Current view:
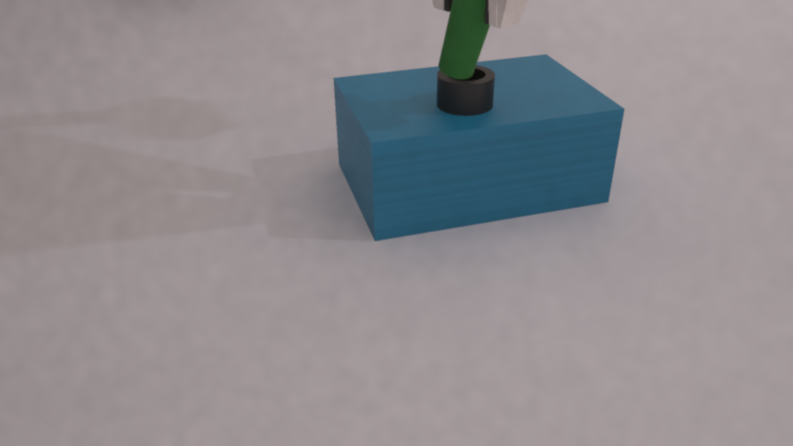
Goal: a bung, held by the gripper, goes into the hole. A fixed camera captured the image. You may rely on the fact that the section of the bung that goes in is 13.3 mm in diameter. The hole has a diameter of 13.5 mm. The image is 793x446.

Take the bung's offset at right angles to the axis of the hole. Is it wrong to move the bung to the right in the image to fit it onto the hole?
No
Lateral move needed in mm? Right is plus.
3 mm
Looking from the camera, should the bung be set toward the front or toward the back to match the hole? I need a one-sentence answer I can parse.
It should be set toward the back.
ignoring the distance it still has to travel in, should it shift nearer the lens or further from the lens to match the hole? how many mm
further from the lens, 3 mm
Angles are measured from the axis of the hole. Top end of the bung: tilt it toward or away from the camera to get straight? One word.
away
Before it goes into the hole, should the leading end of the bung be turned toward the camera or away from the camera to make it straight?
toward
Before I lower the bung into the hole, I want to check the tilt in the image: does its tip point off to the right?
No
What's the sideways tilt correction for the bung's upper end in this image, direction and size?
Left, 12.3°
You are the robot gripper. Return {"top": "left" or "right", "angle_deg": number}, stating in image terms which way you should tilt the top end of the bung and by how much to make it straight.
{"top": "left", "angle_deg": 12.3}
